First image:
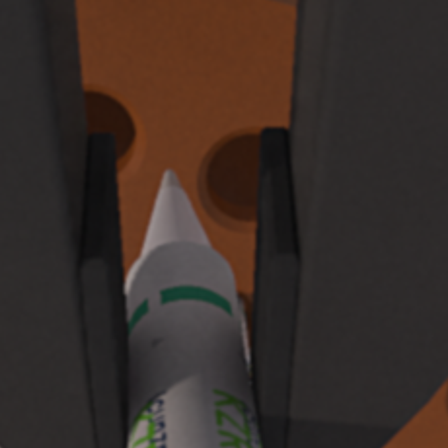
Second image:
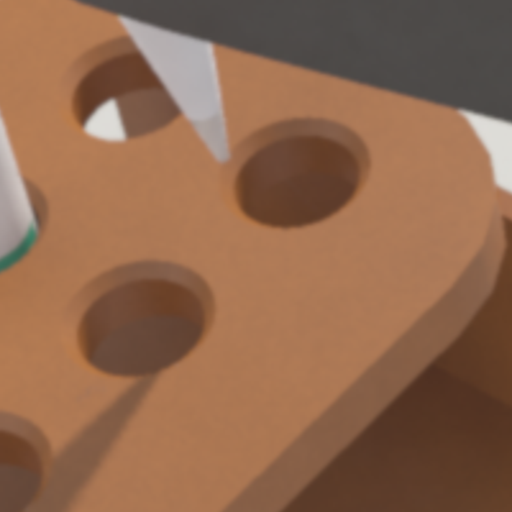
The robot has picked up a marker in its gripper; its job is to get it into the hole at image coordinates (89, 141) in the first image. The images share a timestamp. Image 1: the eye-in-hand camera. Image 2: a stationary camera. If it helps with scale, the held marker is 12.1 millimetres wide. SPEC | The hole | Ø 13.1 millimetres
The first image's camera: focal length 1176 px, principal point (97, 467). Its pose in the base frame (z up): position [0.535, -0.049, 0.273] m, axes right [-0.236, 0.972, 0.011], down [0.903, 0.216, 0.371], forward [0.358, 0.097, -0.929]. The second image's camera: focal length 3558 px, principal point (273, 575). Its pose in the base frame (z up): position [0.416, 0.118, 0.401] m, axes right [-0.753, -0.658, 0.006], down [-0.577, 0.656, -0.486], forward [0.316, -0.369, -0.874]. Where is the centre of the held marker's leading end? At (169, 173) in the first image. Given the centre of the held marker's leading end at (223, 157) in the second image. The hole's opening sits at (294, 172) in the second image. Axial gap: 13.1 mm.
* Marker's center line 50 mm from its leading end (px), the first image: (190, 410)
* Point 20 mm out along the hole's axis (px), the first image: (80, 197)
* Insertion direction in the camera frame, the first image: [0.05, -0.58, 0.81]
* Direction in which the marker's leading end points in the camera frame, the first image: [0.01, -0.65, 0.76]
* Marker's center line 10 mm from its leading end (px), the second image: (193, 85)
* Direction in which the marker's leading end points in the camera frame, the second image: [0.27, 0.60, 0.75]
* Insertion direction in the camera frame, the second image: [0.18, 0.61, 0.77]
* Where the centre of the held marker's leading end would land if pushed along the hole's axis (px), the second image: (247, 249)
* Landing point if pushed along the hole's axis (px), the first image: (169, 138)

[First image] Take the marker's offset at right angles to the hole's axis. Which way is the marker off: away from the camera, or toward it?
toward

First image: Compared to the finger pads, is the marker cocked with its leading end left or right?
Left

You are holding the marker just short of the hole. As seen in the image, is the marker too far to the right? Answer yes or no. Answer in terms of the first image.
Yes

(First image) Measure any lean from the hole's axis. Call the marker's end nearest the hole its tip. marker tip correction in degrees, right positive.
2.6

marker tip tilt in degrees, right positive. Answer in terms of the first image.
-2.6

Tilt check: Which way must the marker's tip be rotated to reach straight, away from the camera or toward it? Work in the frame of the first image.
The tip must be rotated 4.7° away from the camera.
